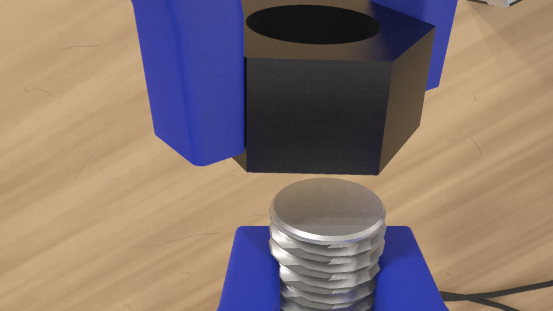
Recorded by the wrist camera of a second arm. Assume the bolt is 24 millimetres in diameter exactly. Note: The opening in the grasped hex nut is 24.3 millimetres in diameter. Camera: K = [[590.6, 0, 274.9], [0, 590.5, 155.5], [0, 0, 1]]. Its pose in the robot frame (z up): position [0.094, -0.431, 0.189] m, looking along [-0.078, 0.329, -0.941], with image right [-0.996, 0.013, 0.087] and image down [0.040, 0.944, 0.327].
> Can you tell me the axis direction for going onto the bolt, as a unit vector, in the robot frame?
[0.00, 0.99, -0.14]
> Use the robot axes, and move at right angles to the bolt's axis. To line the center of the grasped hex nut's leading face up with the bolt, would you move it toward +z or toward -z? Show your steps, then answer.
Move to the right ≈ 4.7 mm, along [-0.99, 0.02, 0.17]
Move away from the viewer ≈ -5.5 mm, along [-0.17, -0.14, -0.98]
z: 4.7 × 0.17 + -5.5 × -0.98 = 6.2 mm
Final answer: +z
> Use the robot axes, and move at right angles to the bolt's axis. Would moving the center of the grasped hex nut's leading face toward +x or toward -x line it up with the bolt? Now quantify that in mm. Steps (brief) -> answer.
Move to the right ≈ 4.7 mm, along [-0.99, 0.02, 0.17]
Move away from the viewer ≈ -5.5 mm, along [-0.17, -0.14, -0.98]
x: 4.7 × -0.99 + -5.5 × -0.17 = -3.7 mm
Final answer: -x, 3.7 mm
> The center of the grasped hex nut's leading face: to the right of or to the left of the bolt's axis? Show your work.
Leading end at (307, 124), bolt at (327, 204)
Gap along the axis ≈ 14.8 mm
Pushed straight on, it lands at (305, 189)
Its miss has a component of 23.2 px to the left
Scale that way ≈ 4.92 px/mm
Offset = 23.2 / 4.92 = 4.7 mm
Final answer: Left
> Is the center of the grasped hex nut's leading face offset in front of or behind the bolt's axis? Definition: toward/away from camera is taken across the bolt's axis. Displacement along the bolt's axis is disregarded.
Behind
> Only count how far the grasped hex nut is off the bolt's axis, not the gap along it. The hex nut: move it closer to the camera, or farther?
Closer
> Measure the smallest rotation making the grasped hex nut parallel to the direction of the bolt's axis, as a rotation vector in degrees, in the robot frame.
[2, 0, 1]
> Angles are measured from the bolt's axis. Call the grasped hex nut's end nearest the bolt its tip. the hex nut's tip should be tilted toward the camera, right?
yes
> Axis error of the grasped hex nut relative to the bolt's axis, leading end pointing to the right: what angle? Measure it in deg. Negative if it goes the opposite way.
-2
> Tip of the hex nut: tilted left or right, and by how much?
Left by 2°
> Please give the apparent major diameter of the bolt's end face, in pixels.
109 px
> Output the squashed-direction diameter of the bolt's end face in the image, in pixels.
58 px
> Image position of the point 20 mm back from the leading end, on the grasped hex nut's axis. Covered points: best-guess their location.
(313, 24)
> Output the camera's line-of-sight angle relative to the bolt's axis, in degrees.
58 degrees
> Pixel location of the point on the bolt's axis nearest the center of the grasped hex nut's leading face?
(331, 137)
